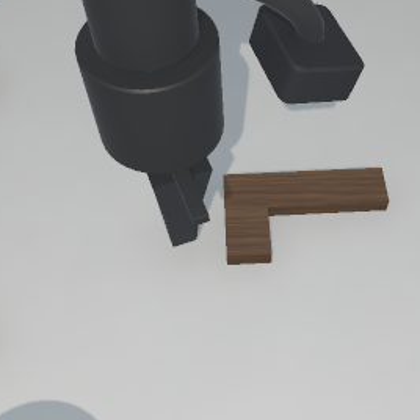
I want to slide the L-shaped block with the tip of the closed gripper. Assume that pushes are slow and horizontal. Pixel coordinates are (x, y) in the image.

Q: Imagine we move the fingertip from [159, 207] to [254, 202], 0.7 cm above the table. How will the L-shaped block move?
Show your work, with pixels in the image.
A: In the image, it goes mostly right.
The center of mass is at [291, 202].
The push's line passes through the center of mass.
Pushing right, through the center of mass, slides it with almost no turn.
Answer: It slides along with almost no turn.
